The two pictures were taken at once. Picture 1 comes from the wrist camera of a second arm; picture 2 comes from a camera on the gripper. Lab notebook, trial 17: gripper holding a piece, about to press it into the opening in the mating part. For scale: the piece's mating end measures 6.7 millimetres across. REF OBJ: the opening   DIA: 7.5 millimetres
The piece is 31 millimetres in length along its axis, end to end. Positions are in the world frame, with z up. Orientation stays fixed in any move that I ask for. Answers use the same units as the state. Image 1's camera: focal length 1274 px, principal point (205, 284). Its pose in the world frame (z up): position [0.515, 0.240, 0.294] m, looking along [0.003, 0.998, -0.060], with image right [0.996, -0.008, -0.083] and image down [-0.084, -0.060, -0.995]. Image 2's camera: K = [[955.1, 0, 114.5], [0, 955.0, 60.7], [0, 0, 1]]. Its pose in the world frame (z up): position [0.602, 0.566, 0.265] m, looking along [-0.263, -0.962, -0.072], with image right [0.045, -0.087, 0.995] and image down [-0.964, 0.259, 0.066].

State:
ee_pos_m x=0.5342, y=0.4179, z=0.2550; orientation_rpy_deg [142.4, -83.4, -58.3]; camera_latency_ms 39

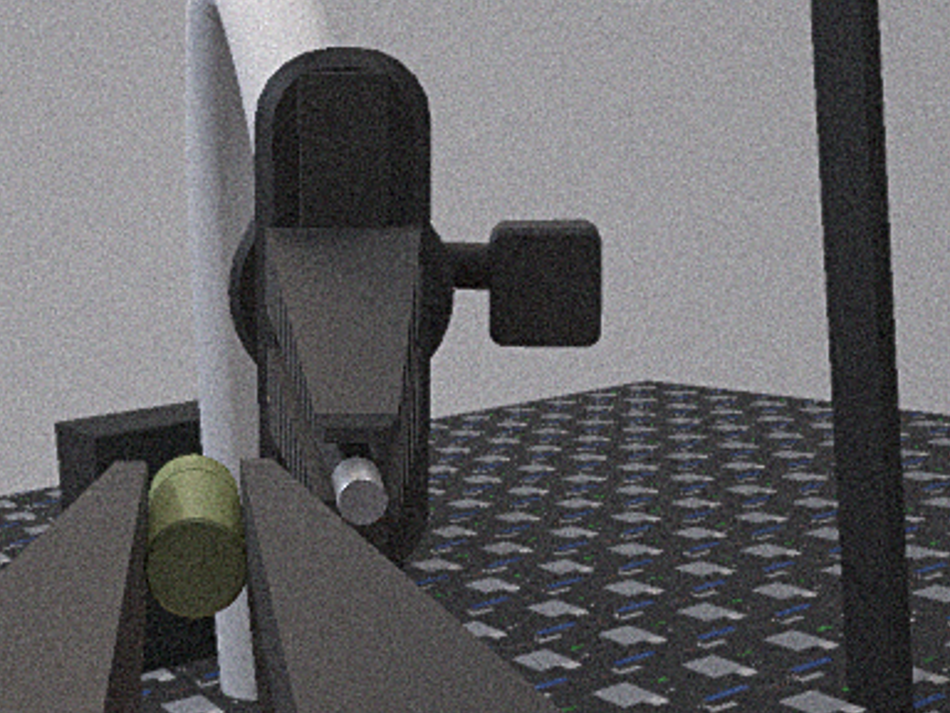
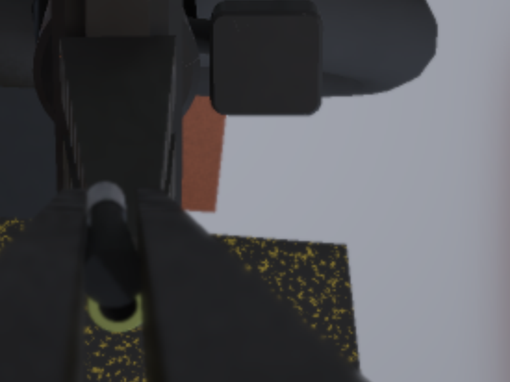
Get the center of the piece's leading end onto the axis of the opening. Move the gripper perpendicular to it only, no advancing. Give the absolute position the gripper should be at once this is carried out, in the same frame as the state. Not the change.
x=0.5119, y=0.4176, z=0.2584

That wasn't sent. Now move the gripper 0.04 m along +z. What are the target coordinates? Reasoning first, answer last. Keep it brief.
Now at x=0.5342, y=0.4179, z=0.2550
Move by x=0.0000, y=0.0000, z=0.0400
x: 0.5342 + 0.0000 = 0.5342
y: 0.4179 + 0.0000 = 0.4179
z: 0.2550 + 0.0400 = 0.2950
So: x=0.5342, y=0.4179, z=0.2950
